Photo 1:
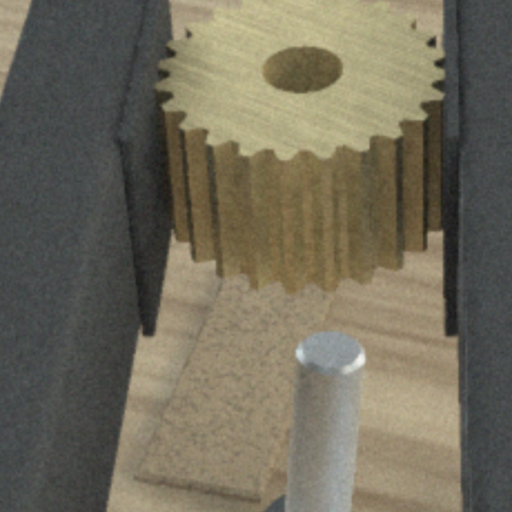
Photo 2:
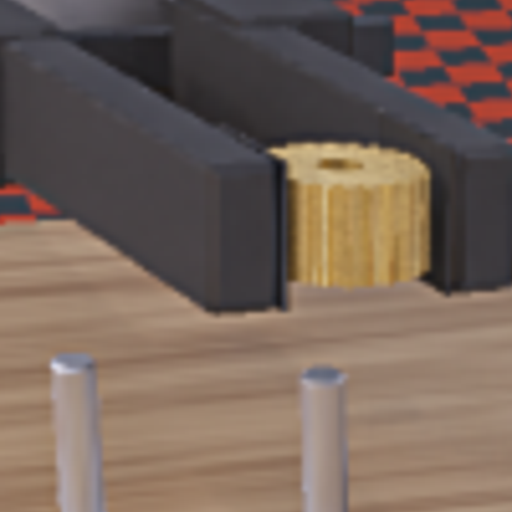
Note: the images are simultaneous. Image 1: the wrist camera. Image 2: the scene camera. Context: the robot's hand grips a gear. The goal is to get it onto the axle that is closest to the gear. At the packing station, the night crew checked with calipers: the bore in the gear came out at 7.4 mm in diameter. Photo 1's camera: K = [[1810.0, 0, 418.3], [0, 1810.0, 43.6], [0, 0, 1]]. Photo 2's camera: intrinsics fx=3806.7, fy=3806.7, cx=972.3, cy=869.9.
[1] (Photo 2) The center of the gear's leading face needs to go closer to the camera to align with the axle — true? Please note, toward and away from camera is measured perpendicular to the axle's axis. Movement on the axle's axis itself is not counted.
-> yes

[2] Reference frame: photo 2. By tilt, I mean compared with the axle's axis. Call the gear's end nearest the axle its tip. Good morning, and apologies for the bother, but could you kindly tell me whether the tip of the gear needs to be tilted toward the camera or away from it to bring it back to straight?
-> Away

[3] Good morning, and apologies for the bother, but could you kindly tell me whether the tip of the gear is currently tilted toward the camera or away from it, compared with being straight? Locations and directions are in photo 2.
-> Toward

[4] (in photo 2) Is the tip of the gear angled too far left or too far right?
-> Too far left
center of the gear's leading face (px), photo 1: (308, 199)
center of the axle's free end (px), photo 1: (331, 349)
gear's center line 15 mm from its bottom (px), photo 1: (302, 71)
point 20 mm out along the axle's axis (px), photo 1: (345, 180)
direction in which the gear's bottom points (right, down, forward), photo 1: [0.00, 0.82, 0.57]
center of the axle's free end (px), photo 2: (322, 374)
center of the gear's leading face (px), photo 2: (339, 264)
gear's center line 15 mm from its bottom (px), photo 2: (340, 166)
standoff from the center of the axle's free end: 18 mm
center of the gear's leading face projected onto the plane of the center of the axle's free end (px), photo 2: (342, 370)
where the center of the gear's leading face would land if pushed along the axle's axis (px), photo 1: (297, 347)
